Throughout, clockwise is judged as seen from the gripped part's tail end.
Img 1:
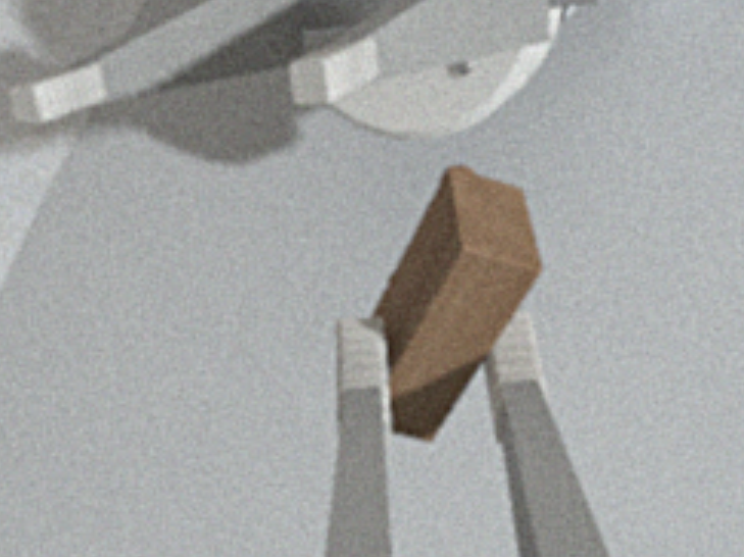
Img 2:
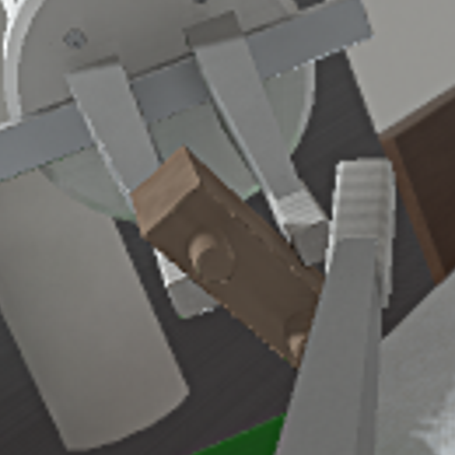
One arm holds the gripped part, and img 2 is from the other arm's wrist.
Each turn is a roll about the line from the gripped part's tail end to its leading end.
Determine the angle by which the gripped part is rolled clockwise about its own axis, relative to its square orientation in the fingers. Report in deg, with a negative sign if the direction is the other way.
+23.0
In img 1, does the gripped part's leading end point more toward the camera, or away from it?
Away
